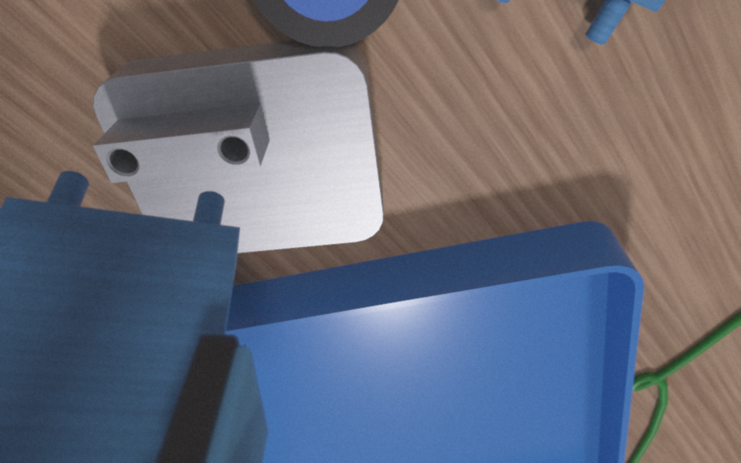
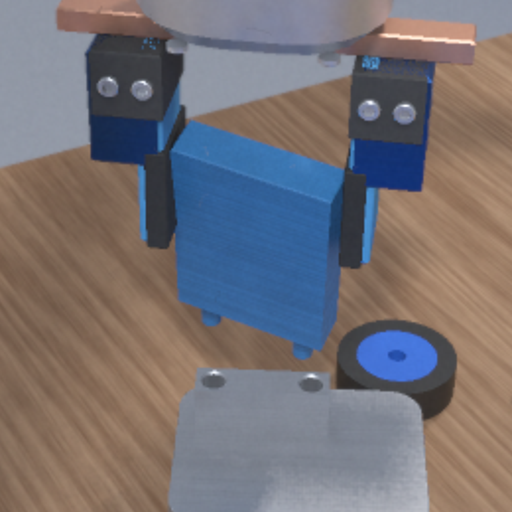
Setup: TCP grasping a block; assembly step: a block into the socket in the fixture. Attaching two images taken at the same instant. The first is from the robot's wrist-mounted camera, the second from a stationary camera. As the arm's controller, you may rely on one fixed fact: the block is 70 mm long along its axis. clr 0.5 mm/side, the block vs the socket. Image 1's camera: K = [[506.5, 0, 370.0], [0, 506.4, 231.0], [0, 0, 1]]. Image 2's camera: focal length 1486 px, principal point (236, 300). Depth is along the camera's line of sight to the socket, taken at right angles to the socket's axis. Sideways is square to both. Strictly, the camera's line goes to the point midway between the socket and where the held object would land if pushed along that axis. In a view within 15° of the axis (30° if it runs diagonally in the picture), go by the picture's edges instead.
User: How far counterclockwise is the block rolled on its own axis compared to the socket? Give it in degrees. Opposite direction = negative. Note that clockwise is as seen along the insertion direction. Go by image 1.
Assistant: -21
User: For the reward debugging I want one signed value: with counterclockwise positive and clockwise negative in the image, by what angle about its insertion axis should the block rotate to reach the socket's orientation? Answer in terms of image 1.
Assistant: 21°
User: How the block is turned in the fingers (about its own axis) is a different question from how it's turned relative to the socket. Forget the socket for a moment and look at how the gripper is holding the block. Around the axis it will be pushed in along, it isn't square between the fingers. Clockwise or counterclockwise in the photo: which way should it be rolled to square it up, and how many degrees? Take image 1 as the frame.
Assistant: counterclockwise, 15 degrees
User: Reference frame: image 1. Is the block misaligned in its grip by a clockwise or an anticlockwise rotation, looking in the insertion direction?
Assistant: Clockwise
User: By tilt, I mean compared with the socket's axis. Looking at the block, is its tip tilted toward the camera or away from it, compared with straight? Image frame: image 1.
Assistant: toward
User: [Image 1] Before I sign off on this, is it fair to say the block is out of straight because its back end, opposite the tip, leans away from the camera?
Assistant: Yes
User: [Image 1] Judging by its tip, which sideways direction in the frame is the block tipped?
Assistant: Left
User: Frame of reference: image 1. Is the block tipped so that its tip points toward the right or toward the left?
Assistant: Its tip points toward the left.
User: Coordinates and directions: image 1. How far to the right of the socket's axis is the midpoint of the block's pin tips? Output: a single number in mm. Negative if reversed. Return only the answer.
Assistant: -2.0
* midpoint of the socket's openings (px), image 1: (177, 156)
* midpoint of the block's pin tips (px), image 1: (145, 188)
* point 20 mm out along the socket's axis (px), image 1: (148, 202)
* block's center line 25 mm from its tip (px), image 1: (113, 288)
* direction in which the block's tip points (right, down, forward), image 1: [-0.03, -0.79, 0.61]
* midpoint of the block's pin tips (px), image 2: (256, 335)
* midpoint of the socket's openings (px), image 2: (262, 381)
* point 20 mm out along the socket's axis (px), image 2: (263, 324)
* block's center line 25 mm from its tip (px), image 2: (257, 278)
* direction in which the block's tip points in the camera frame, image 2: [0.00, 0.62, 0.79]
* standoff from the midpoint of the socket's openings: 15.4 mm
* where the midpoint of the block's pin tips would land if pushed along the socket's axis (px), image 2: (255, 379)
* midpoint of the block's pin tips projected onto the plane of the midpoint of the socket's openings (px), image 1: (168, 154)
